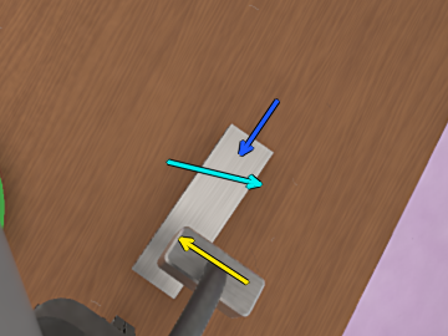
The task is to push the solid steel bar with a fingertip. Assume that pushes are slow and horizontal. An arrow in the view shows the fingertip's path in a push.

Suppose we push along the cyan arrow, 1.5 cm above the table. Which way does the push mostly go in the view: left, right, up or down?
right

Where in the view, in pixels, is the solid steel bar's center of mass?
(201, 210)

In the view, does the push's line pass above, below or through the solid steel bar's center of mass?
Above it

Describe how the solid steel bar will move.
It slides, and turns clockwise by about 40° (seen from above).
